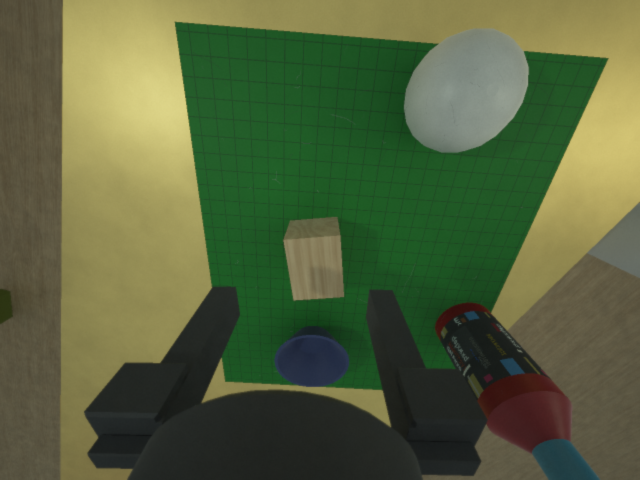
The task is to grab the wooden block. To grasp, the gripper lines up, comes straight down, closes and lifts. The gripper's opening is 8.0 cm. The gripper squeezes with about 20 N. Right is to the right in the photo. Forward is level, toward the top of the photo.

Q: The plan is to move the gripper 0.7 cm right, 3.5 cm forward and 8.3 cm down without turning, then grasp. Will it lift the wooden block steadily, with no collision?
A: No

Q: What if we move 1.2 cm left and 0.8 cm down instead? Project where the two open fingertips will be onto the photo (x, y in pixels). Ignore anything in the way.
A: (223, 293) and (347, 295)

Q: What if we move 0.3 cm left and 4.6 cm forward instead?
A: (221, 232) and (369, 235)

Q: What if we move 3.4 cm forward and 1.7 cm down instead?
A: (239, 239) and (367, 242)

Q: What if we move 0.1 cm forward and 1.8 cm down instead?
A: (246, 283) and (363, 285)

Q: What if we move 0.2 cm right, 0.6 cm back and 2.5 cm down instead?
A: (253, 285) and (364, 287)

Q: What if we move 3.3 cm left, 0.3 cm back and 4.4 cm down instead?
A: (214, 268) and (316, 270)
